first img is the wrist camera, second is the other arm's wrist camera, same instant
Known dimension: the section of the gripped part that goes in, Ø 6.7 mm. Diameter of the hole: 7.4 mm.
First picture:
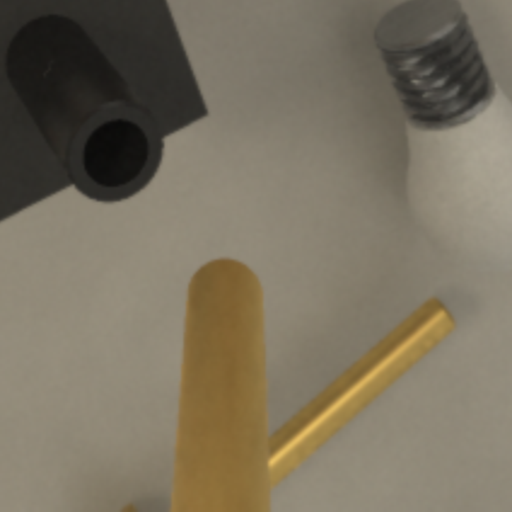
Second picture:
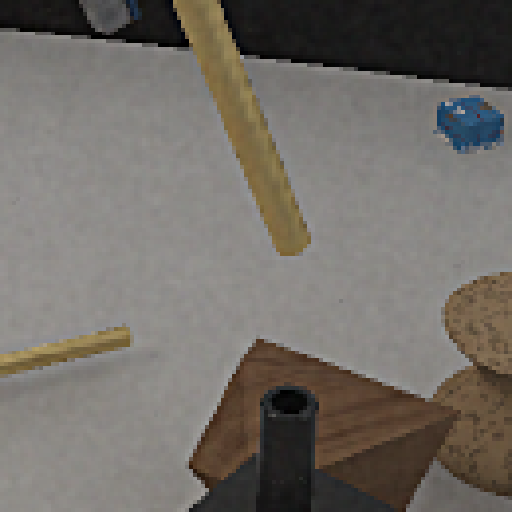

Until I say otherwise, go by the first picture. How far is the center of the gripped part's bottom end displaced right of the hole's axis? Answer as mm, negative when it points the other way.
0.1
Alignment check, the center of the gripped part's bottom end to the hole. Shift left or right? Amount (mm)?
Left, 0.1 mm
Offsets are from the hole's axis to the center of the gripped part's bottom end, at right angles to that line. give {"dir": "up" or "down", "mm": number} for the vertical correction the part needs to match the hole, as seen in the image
{"dir": "down", "mm": 1.0}
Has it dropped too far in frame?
No
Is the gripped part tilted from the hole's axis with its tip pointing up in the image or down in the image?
Down
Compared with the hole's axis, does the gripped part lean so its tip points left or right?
Right
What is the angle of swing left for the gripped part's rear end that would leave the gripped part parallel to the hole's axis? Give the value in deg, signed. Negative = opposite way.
-20.2
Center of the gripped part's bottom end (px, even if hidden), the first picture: (225, 293)
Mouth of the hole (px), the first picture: (115, 153)
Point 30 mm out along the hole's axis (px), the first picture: (207, 282)
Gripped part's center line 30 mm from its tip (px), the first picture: (221, 474)
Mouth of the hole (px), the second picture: (289, 401)
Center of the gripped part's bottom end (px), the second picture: (294, 246)
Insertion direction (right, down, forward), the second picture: [-0.02, 0.86, 0.51]
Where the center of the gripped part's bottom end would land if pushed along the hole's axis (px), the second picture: (287, 398)
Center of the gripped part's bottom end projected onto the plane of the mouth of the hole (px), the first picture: (117, 143)
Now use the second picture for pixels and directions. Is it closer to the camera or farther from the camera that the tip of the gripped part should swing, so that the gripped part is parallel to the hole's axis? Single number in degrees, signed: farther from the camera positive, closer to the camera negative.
-8.4
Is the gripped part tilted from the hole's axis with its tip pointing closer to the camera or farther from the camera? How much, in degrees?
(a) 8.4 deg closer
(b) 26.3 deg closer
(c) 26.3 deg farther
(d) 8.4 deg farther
d
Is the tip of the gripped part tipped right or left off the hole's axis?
Right
